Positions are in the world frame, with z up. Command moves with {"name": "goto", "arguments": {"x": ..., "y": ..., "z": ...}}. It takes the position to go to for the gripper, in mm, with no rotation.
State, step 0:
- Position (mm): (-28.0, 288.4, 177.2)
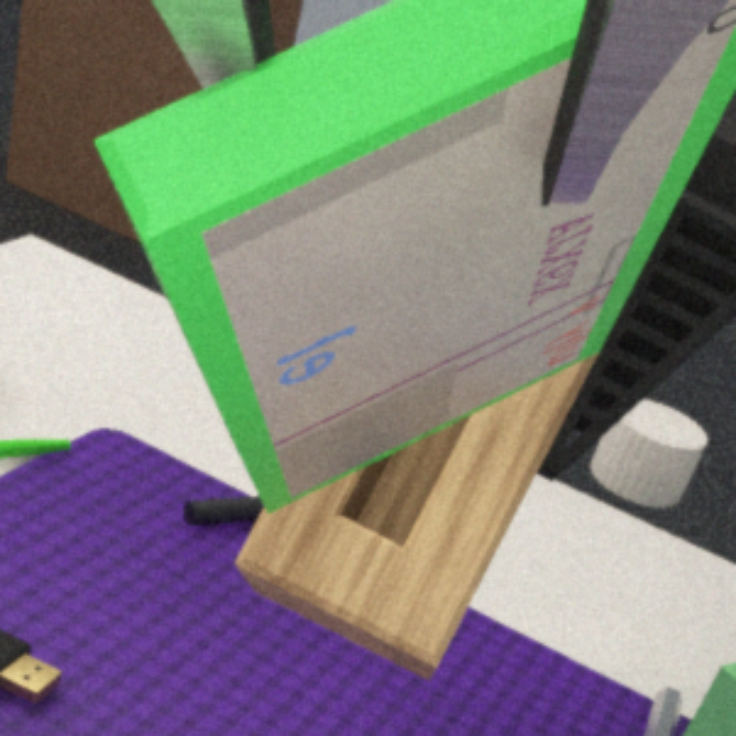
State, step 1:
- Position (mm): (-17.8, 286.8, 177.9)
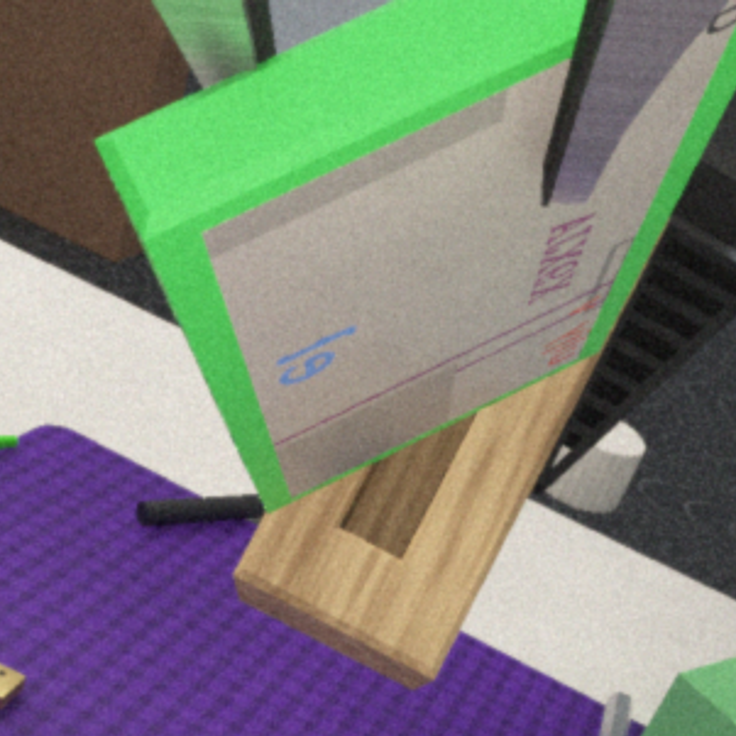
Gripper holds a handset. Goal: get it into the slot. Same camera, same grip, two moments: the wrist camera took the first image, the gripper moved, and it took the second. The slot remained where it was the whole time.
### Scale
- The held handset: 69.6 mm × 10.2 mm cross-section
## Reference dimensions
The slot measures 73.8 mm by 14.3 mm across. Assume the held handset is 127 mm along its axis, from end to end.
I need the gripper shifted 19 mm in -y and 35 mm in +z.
{"name": "goto", "arguments": {"x": -17.8, "y": 267.8, "z": 212.9}}
